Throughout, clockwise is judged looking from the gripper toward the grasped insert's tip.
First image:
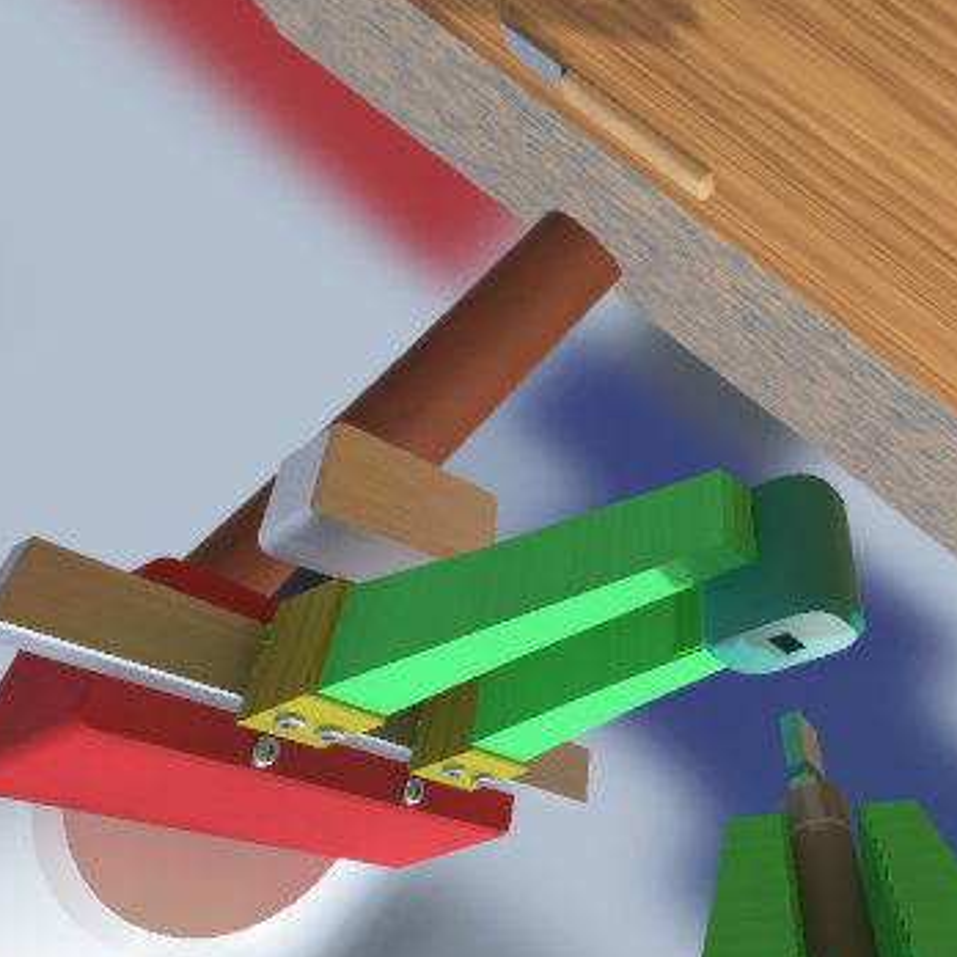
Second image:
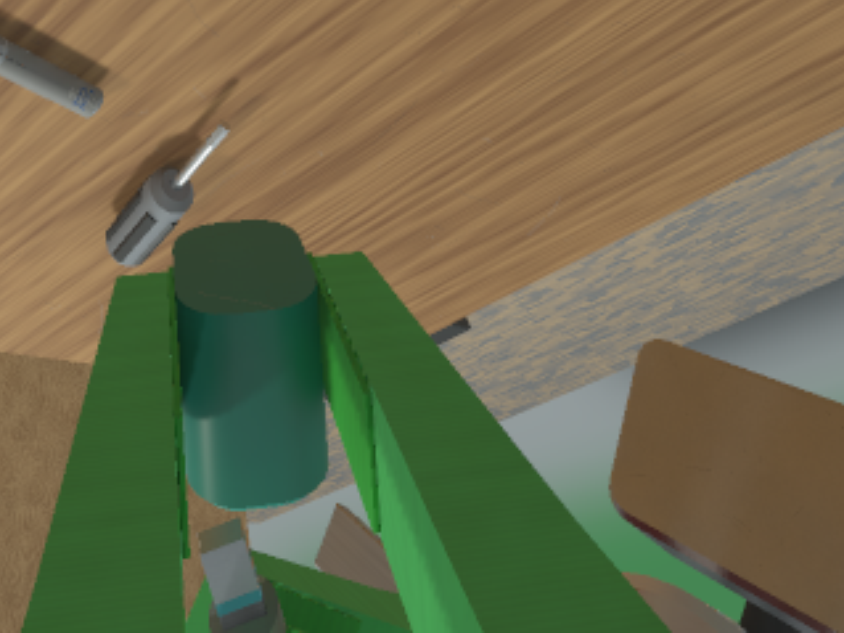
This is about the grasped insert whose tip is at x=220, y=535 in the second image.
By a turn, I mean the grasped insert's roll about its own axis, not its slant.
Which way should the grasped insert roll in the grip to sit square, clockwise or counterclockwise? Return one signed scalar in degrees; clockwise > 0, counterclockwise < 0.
+28.4
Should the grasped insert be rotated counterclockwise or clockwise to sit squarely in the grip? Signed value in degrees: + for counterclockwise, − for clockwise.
-28.4
